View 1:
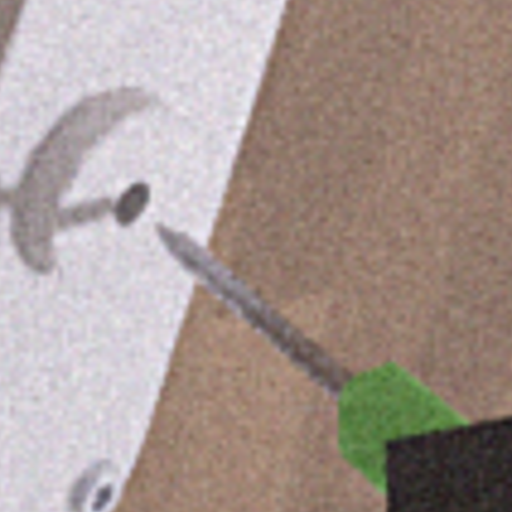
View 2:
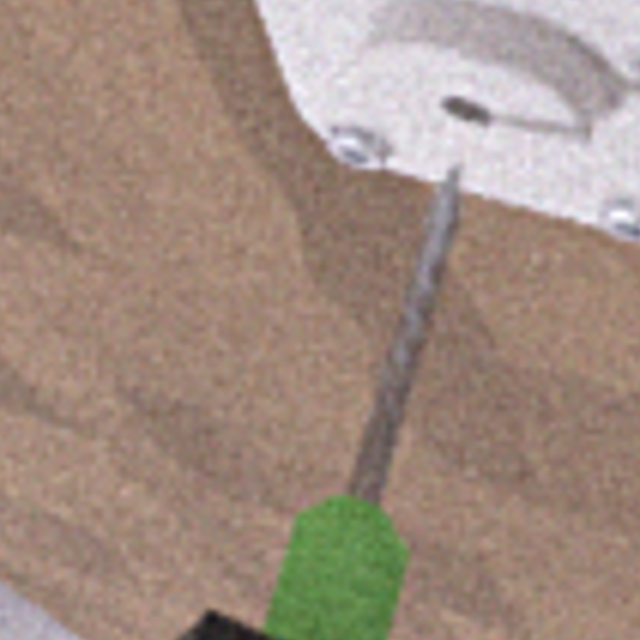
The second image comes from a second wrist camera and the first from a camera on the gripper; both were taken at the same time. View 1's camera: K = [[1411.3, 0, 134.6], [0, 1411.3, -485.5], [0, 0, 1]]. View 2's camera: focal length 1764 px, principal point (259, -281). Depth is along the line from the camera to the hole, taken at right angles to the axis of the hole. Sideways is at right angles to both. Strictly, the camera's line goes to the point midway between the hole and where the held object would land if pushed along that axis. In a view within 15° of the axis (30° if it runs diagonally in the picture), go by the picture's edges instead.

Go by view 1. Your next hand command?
It's lined up and straight, so push it straight in.
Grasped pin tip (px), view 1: (154, 224)
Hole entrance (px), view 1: (132, 203)
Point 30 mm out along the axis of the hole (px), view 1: (387, 422)
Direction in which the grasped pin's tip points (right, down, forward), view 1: [-0.62, -0.16, 0.77]
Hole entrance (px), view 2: (467, 111)
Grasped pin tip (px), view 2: (459, 159)
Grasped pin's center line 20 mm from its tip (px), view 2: (378, 446)
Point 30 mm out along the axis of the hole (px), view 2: (334, 545)
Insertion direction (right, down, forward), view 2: [0.34, -0.78, 0.53]
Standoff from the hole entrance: 0.36 cm
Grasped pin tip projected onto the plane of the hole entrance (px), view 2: (473, 113)
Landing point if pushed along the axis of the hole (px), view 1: (129, 202)
